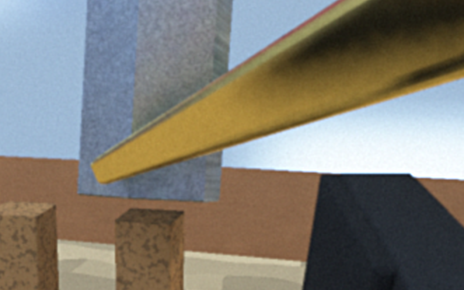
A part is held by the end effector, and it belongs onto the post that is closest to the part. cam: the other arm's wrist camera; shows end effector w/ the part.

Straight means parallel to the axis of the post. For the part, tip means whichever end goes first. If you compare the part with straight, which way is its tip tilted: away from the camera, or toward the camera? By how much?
Toward the camera, 12 degrees

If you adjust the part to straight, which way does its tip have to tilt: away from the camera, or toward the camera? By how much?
Away from the camera, 12 degrees

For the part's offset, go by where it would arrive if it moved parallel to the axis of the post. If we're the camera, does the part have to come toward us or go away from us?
away from us

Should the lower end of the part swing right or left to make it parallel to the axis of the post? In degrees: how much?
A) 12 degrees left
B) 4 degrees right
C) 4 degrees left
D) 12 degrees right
B

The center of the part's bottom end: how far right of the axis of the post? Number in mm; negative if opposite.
0
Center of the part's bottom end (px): (149, 198)
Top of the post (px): (149, 216)
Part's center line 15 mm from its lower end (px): (154, 103)
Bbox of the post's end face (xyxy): [113, 207, 185, 225]
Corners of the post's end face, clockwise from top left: (113, 221), (130, 207), (185, 210), (170, 225)
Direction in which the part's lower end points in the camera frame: [-0.05, 0.99, 0.11]
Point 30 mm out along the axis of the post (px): (148, 26)
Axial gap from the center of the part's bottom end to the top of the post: 4 mm
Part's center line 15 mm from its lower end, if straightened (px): (148, 103)
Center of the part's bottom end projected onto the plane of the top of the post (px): (149, 220)
